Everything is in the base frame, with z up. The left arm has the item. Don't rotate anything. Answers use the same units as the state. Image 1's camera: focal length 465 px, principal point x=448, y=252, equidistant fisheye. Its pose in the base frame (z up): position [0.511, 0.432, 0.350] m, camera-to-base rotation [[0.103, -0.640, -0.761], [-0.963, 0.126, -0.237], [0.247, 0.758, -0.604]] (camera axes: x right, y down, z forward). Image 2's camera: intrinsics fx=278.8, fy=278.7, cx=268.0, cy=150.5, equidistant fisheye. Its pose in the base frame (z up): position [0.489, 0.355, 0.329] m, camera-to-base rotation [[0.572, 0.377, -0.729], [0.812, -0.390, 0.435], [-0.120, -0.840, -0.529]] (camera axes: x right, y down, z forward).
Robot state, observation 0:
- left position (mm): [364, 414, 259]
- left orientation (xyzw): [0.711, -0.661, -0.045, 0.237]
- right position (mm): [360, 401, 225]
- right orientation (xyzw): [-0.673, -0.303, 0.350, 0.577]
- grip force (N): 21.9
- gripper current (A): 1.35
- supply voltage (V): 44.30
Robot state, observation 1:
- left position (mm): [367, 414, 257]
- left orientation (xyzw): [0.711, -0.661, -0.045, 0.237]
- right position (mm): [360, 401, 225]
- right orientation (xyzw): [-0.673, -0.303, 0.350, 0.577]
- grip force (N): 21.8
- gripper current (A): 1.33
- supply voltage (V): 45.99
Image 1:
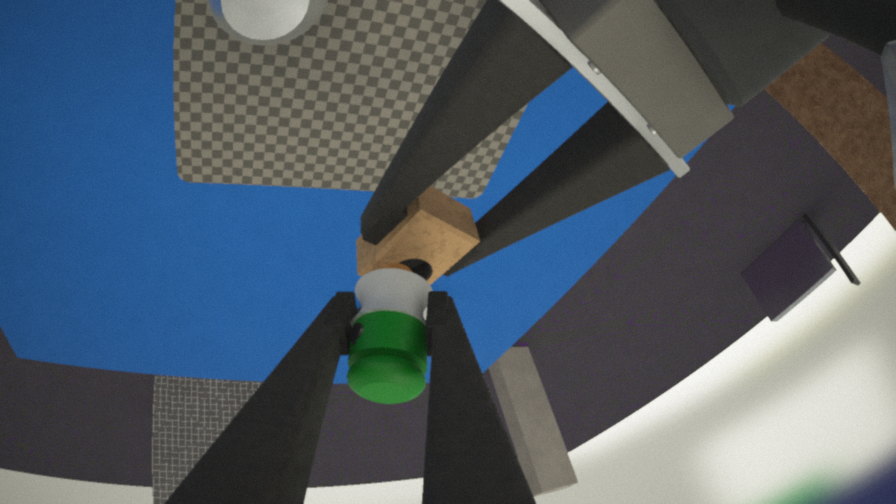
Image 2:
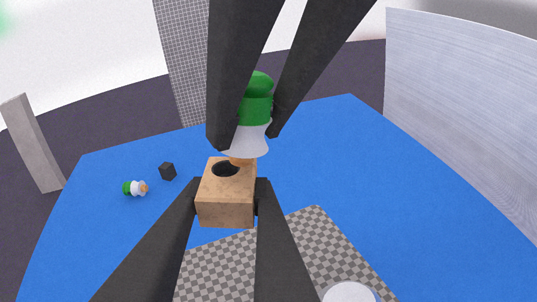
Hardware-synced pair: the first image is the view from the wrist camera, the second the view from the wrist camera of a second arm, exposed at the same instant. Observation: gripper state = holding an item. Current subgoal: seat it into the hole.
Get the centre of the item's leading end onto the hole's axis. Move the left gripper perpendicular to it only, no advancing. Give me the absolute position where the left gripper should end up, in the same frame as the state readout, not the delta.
[361, 407, 258]

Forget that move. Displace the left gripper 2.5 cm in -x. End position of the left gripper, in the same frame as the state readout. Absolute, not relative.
[342, 414, 257]
